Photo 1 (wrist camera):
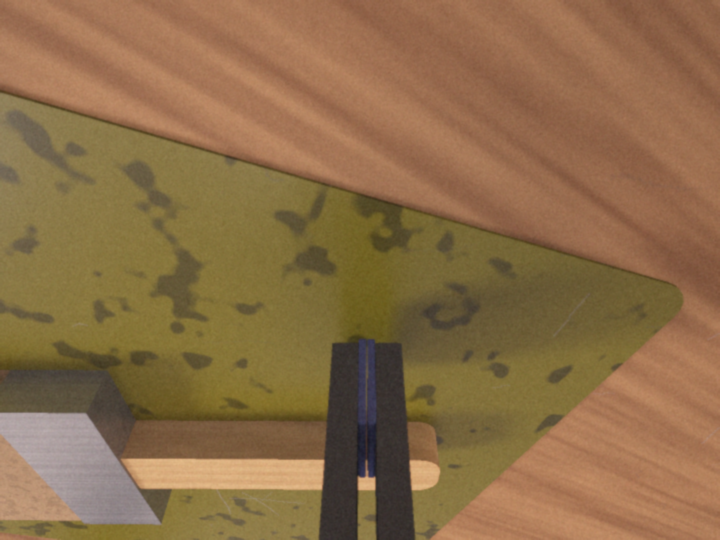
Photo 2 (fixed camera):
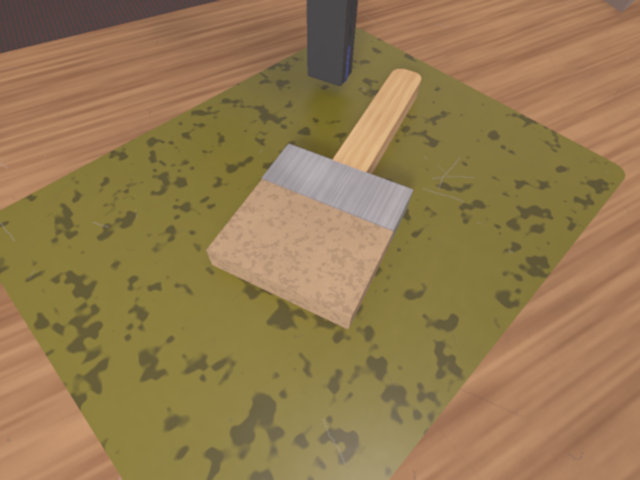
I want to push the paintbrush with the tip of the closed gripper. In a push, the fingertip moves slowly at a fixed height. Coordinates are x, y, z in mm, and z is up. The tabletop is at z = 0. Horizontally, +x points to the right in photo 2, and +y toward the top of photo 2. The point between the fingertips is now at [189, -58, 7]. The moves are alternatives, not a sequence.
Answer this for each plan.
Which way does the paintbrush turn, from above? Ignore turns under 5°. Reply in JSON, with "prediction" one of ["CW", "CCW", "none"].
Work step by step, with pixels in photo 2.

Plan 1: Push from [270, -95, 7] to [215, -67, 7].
Center of mass: [338, 188]
Path: [474, 118] to [372, 86]
Looking along the push, its line passes 82 mm right of the center of mass.
Pushing on the right turns it counterclockwise.
Answer: {"prediction": "CCW"}

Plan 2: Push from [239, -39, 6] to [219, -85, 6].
Center of mass: [338, 188]
Path: [407, 62] to [381, 108]
Looking along the push, its line passes 1 mm right of the center of mass.
That leaves almost no lever to turn it.
Answer: {"prediction": "none"}

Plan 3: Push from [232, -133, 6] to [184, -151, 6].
Center of mass: [338, 188]
Path: [416, 167] to [321, 194]
The line of the push goes through the center of mass.
That leaves almost no lever to turn it.
Answer: {"prediction": "none"}

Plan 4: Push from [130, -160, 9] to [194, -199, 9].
Center of mass: [338, 188]
Path: [205, 203] to [345, 278]
Looking along the push, its line passes 43 mm right of the center of mass.
Pushing on the right turns it counterclockwise.
Answer: {"prediction": "CCW"}

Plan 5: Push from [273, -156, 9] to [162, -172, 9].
Center of mass: [338, 188]
Path: [508, 200] to [272, 224]
Looking along the push, its line passes 19 mm left of the center of mass.
Pushing on the left turns it clockwise.
Answer: {"prediction": "CW"}

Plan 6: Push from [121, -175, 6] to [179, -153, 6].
Center of mass: [338, 188]
Path: [180, 234] to [310, 198]
The line of the push goes through the center of mass.
The fingertip meets that side 47° from head-on, so it slides along it, and the force ends up right of the center of mass.
That turns it counterclockwise.
Answer: {"prediction": "CCW"}

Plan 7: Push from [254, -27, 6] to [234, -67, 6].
Center of mass: [338, 188]
Path: [427, 49] to [403, 87]
The line of the push goes through the center of mass.
That leaves almost no lever to turn it.
Answer: {"prediction": "none"}

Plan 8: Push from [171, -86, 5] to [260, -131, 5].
Center of mass: [338, 188]
Path: [297, 108] to [467, 166]
Looking along the push, its line passes 45 mm left of the center of mass.
Pushing on the left turns it clockwise.
Answer: {"prediction": "CW"}
